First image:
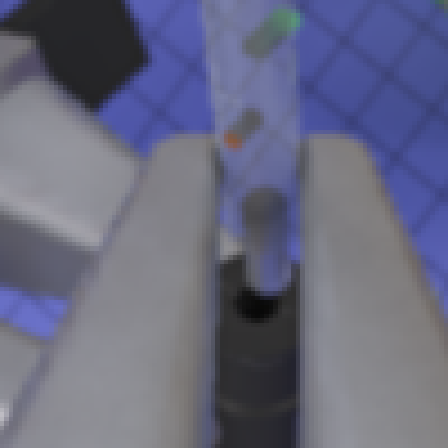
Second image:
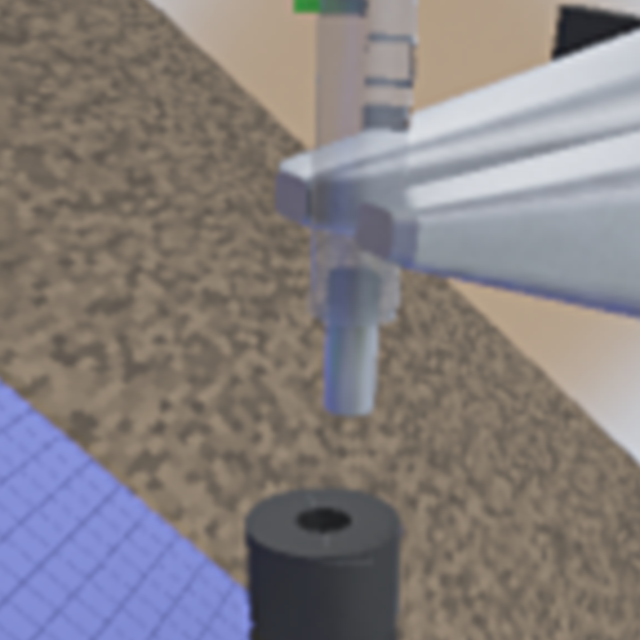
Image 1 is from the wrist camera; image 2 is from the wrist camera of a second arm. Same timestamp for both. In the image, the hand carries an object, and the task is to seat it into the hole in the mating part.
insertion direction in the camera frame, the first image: [-0.04, 0.70, 0.71]
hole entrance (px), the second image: x=323, y=520
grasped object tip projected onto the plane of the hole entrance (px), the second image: x=347, y=504
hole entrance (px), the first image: x=257, y=302
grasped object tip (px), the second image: x=348, y=406
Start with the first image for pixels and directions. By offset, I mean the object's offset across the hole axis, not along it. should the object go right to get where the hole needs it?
no
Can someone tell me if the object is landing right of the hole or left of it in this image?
It's landing right of it.
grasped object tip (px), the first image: x=269, y=276
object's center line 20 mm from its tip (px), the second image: x=360, y=155
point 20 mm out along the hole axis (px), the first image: x=254, y=172
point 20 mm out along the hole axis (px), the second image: x=321, y=284
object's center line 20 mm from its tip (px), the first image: x=258, y=137
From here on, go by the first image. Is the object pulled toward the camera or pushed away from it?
pulled
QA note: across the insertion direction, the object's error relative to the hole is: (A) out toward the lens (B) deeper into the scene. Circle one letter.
A
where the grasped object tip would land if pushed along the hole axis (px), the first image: x=270, y=330
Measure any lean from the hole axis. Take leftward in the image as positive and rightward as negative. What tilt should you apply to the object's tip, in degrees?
2°
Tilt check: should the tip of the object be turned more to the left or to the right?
left
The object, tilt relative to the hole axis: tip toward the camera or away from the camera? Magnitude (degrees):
1° away
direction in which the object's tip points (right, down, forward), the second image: [-0.06, 0.83, 0.55]
